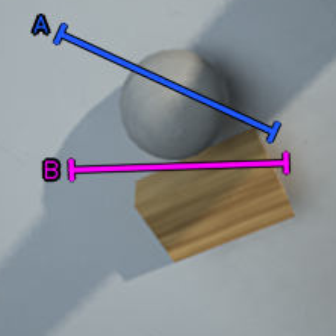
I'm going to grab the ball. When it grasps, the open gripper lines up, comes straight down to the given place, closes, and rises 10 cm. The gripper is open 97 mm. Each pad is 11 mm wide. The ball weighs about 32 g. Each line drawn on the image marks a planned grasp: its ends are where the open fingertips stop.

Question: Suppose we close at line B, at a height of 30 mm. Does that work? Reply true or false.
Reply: false
